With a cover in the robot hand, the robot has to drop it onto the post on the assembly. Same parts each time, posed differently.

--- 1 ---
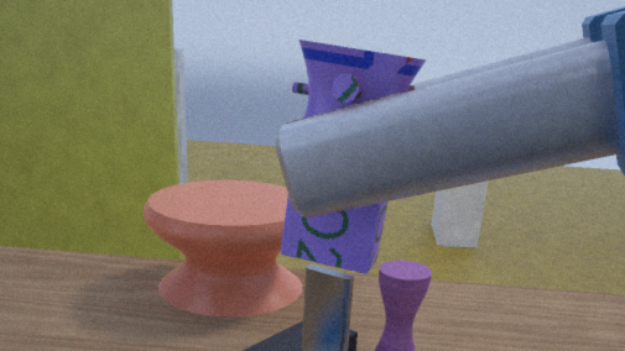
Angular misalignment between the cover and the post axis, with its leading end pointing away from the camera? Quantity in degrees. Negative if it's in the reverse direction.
-3
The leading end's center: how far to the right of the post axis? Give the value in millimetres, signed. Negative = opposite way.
0

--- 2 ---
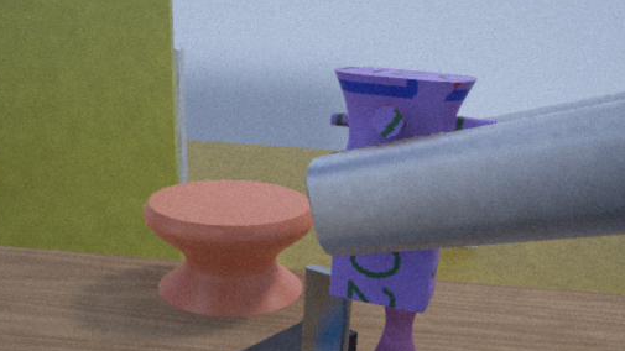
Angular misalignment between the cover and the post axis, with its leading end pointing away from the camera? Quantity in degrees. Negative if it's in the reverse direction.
0
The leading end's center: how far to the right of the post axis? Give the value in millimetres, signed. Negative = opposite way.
11

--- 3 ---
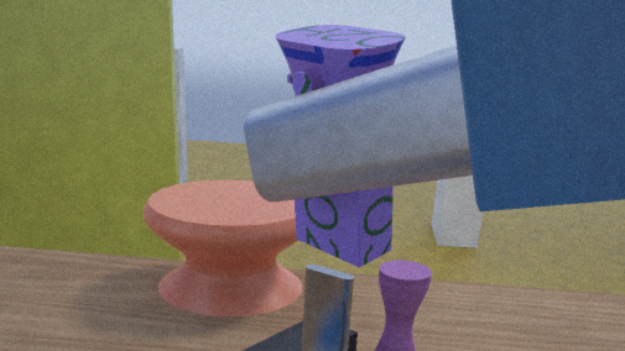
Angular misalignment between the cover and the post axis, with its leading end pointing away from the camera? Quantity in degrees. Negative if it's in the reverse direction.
8
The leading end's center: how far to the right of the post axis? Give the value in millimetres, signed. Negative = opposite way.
2

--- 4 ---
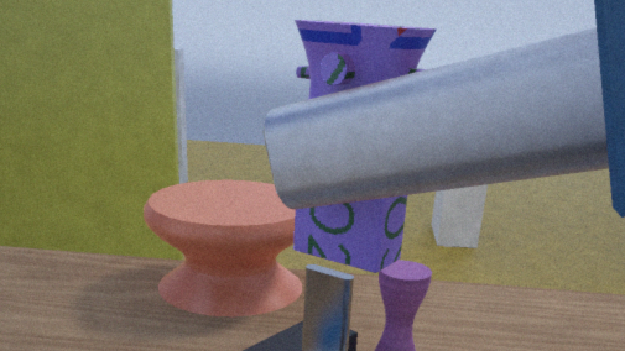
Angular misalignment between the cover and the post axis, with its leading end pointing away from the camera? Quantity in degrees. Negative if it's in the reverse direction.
0
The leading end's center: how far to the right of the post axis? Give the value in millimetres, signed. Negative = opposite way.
3

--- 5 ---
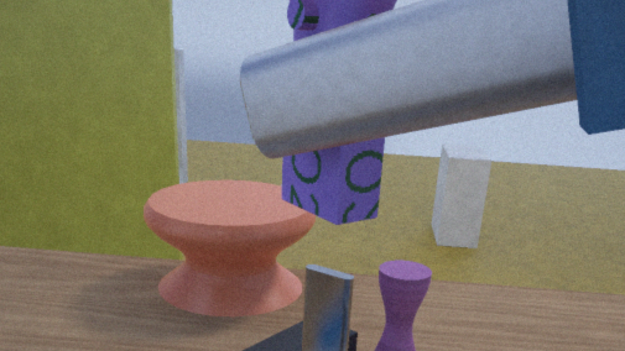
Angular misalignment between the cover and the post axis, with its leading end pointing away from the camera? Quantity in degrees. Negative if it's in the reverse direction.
0
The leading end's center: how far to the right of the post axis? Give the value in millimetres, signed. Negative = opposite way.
-1

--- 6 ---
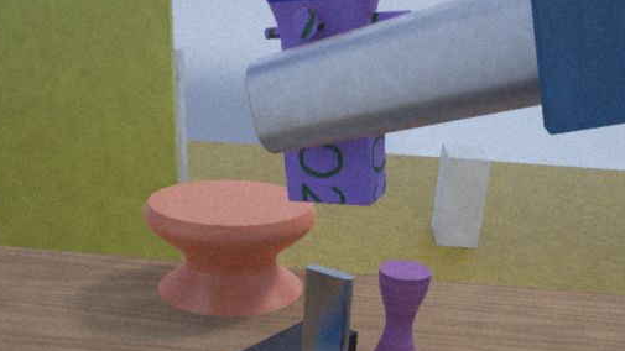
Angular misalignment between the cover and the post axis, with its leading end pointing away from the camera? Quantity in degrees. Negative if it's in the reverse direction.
2
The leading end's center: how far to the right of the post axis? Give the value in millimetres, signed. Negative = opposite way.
1

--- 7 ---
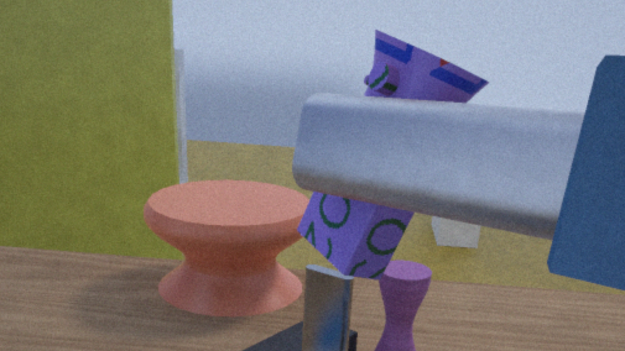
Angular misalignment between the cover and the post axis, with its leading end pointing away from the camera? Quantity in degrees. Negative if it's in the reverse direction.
-2
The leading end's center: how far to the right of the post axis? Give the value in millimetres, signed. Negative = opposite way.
1

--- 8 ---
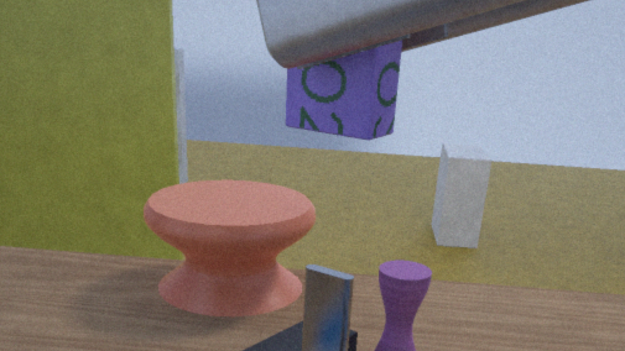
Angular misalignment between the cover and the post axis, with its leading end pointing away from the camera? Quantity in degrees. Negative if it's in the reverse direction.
0
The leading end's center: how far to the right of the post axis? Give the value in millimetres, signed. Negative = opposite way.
0
